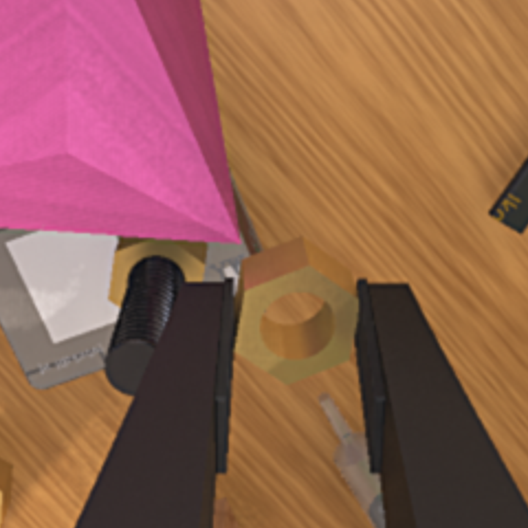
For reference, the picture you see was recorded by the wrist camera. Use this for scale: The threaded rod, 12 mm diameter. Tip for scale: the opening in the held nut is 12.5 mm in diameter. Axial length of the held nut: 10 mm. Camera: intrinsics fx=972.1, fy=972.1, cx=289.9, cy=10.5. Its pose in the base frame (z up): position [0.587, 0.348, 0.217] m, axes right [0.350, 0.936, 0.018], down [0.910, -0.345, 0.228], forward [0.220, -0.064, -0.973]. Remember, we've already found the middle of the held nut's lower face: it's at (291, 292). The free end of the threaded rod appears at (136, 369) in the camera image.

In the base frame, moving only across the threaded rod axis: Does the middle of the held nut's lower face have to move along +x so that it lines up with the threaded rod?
yes
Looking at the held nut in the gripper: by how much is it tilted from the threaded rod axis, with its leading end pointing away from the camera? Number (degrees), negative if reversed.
-1
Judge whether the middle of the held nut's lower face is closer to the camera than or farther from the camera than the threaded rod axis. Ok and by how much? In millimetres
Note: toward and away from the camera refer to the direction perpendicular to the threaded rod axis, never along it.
closer, 20.0 mm
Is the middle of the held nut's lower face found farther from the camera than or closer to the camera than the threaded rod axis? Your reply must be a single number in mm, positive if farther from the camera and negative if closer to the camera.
-20.0
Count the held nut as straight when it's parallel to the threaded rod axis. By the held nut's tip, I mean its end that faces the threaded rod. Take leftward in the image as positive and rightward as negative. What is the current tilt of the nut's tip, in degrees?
5°
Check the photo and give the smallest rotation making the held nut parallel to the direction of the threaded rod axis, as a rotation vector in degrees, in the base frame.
[4, -3, 0]
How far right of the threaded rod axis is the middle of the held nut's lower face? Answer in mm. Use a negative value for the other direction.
25.7
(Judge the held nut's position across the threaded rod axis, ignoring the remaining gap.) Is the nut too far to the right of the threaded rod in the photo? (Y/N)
Y
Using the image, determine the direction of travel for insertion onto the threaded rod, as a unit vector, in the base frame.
[0.00, 0.00, -1.00]
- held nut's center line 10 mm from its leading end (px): (297, 325)
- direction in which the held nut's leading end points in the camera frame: [-0.11, -0.26, 0.96]
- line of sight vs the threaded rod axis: 34 degrees
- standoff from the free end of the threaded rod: 3.4 mm
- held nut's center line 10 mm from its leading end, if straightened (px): (292, 324)
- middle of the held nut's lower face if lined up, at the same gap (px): (133, 380)
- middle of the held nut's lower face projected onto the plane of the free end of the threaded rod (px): (290, 283)
